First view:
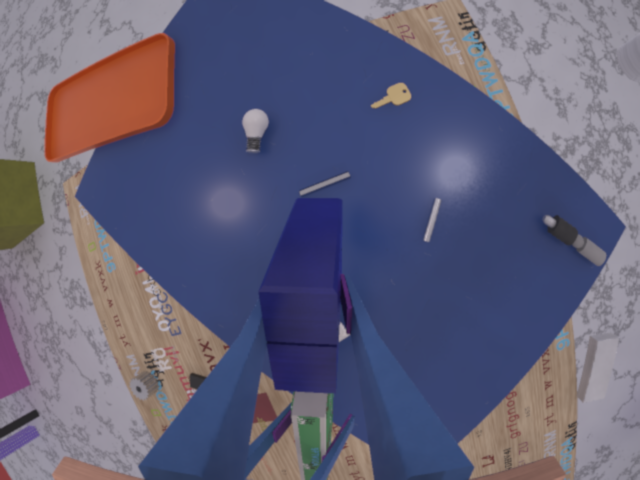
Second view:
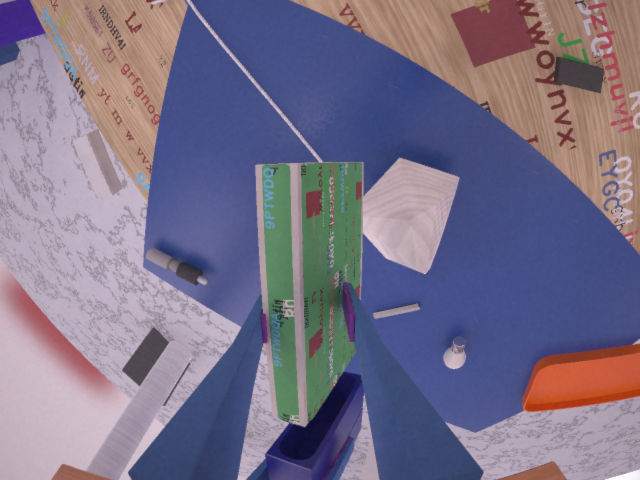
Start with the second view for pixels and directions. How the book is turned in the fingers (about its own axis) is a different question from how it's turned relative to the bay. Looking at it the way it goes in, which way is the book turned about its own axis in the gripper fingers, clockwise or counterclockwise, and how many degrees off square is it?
25° clockwise
